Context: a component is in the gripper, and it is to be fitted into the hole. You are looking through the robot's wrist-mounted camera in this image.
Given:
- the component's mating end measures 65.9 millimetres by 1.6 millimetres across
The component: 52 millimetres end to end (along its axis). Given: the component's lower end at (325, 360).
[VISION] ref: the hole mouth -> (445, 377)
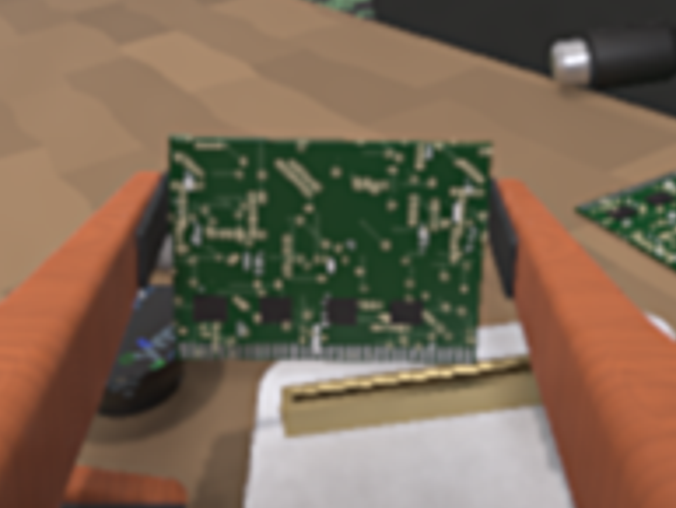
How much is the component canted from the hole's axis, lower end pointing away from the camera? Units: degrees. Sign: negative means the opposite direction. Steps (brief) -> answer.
If it were straight, the component would be seen about 56° from end-on
It's seen about 57° from end-on
Its top leans 57 - 56 = 1° farther from the camera, so its lower end points closer to the camera
Final answer: -1

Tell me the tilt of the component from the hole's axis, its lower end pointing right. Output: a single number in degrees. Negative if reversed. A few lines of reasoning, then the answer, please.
Lower end at (325, 360)
50 mm back along its center line: (330, 147)
If it were straight, that would be at (286, 153)
The difference has a component of 43.5 px right
At about 4.93 px/mm, that's 43.5 / 4.93 = 8.8 mm
Its top leans asin(8.8 / 50) = 10° that way, so its lower end points left
Final answer: -10

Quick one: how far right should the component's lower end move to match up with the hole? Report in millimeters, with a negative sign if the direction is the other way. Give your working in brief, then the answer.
Lower end at (325, 360), hole at (445, 377)
Gap along the axis ≈ 7.8 mm
Pushed straight in, it lands at (331, 389)
Its miss has a component of 114.2 px left
Scale that way ≈ 4.52 px/mm
Offset = 114.2 / 4.52 = 25.3 mm
Final answer: 25.3

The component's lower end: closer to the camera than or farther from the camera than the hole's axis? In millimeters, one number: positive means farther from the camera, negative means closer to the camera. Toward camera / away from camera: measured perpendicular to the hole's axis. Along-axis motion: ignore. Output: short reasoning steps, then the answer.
Lower end at (325, 360), hole at (445, 377)
Gap along the axis ≈ 7.8 mm
Pushed straight in, it lands at (331, 389)
Its miss has a component of 6.7 px farther from the camera
Scale that way ≈ 2.79 px/mm
Offset = 6.7 / 2.79 = 2.4 mm
Final answer: 2.4

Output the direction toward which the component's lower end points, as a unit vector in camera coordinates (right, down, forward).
[-0.02, 0.95, 0.31]

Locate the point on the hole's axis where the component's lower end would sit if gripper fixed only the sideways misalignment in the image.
(441, 347)
